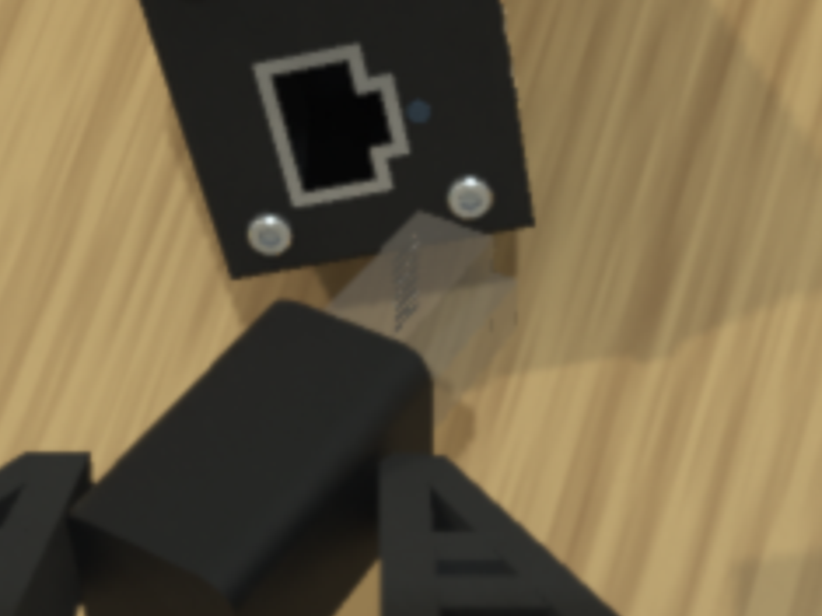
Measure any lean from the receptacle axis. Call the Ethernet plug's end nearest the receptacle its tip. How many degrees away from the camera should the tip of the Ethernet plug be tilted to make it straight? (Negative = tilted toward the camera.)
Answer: 7°
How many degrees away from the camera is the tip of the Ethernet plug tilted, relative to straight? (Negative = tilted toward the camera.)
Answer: -7°
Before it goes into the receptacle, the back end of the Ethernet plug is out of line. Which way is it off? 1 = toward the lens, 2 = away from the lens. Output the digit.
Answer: 2
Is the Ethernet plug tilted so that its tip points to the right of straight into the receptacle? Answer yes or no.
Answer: yes
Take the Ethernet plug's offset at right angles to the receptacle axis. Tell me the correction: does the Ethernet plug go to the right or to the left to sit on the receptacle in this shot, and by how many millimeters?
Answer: To the left, 11 millimeters
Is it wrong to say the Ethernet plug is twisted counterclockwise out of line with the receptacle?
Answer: Yes
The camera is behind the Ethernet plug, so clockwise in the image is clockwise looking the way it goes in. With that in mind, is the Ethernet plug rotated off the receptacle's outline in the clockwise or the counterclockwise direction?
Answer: It's rotated off in the clockwise direction.
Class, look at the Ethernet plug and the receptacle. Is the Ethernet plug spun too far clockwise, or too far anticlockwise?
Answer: clockwise
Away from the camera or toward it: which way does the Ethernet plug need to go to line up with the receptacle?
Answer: toward
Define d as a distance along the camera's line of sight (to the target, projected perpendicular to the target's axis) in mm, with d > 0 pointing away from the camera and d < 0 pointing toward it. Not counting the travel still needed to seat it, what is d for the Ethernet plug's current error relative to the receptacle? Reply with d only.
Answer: 1
